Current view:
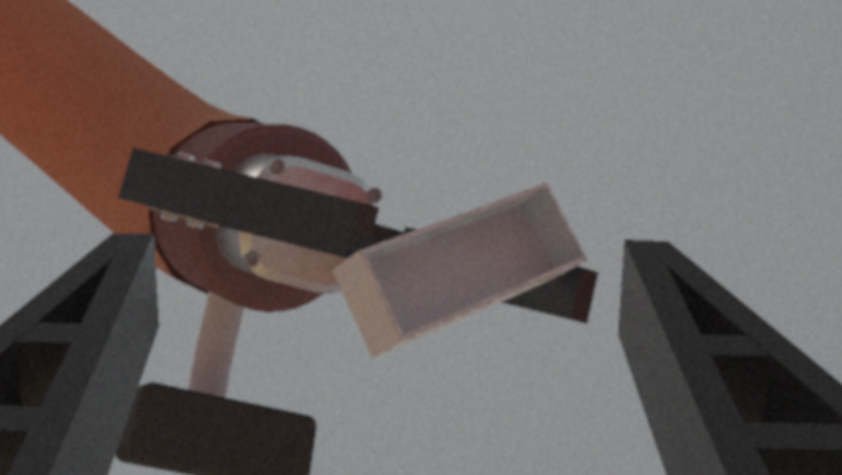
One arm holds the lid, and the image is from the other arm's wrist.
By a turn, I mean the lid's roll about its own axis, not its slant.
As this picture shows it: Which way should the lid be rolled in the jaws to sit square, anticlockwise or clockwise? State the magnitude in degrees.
Clockwise, 32°
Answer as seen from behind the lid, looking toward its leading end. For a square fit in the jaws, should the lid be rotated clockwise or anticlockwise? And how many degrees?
Anticlockwise, 32°
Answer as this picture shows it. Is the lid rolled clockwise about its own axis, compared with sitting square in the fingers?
No
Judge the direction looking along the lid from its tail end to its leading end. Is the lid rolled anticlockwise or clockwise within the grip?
Clockwise
